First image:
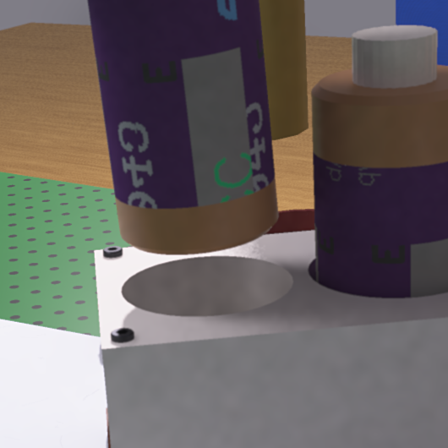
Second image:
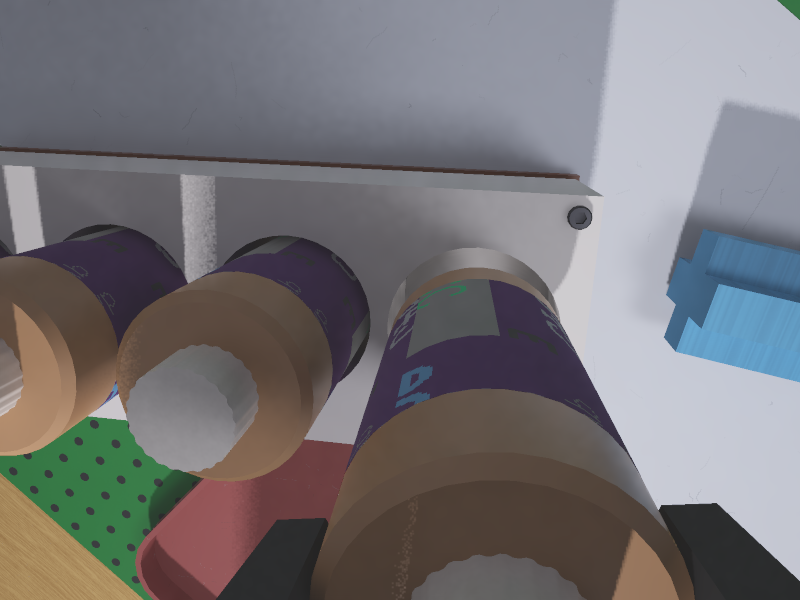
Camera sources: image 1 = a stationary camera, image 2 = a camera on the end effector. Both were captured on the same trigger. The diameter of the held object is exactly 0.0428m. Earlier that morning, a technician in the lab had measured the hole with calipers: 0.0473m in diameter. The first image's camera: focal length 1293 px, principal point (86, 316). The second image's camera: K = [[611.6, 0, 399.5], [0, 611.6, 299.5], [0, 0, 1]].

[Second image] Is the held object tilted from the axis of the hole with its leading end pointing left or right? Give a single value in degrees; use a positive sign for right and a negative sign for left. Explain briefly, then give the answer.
Leading end at (475, 349)
50 mm back along its center line: (483, 453)
If it were straight, that would be at (468, 451)
The difference has a component of 15.1 px right
At about 5.94 px/mm, that's 15.1 / 5.94 = 2.5 mm
Its rear end leans asin(2.5 / 50) = 3° that way, so its leading end points left
Answer: -3
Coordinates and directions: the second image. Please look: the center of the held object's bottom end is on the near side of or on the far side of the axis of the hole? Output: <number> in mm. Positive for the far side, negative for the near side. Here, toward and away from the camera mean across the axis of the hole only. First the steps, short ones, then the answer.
The second image: leading end at (475, 349), hole at (472, 332)
The first image: leading end at (199, 230), hole at (206, 284)
Let g be the gap along the axis, d the offset away from the second image's camera, and s the offset to the right in the second image
s ≈ 1.0 mm
In the second image it looks 4.1 mm out along the axis: 0.32 g + 0.95 d - 0.01 s = 4.1
In the first image it looks 14.7 mm out along the axis: 0.94 g + 0.35 d - 0.03 s = 14.7
Solving: g = 16.1 mm, d = -1.1 mm
Answer: -1.1
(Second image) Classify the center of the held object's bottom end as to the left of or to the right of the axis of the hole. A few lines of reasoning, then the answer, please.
Leading end at (475, 349), hole at (472, 332)
Gap along the axis ≈ 16.1 mm
Pushed straight in, it lands at (476, 329)
Its miss has a component of 3.8 px right
Scale that way ≈ 3.68 px/mm
Offset = 3.8 / 3.68 = 1.0 mm
Answer: right
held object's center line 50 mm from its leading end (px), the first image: (178, 46)
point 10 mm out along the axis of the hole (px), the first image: (204, 250)
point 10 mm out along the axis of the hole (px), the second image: (471, 345)
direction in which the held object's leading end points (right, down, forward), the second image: [0.09, -0.27, 0.96]
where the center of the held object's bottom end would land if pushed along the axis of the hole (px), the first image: (203, 286)
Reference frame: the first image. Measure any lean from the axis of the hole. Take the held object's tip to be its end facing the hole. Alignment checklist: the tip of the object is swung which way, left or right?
right
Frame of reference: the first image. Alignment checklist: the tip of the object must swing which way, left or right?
left
